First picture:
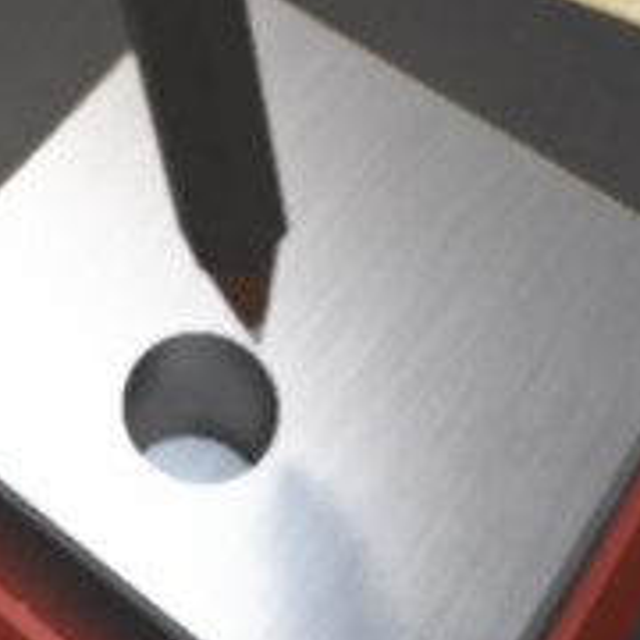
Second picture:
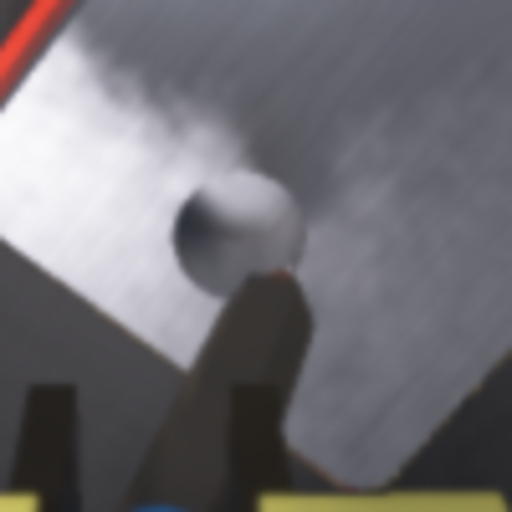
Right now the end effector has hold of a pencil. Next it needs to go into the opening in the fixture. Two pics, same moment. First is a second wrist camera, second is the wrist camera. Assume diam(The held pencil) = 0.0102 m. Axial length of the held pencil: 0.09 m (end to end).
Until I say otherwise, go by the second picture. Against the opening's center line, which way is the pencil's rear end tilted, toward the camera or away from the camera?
Toward
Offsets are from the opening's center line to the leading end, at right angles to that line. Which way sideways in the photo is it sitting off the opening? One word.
right
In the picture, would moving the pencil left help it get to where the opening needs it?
Yes
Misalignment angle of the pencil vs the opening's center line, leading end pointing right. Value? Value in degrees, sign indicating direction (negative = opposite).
9
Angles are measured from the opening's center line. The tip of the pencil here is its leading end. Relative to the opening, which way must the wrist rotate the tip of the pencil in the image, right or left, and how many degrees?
Left, 9 degrees
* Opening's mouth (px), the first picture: [199, 406]
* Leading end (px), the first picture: [257, 341]
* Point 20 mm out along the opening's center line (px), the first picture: [207, 304]
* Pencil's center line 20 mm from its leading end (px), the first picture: [230, 218]
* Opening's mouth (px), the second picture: [239, 238]
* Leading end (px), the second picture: [287, 271]
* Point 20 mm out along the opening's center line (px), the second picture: [246, 293]
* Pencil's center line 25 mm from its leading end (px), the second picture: [260, 335]
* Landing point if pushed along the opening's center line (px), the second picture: [281, 236]
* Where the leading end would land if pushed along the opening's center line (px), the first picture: [250, 404]
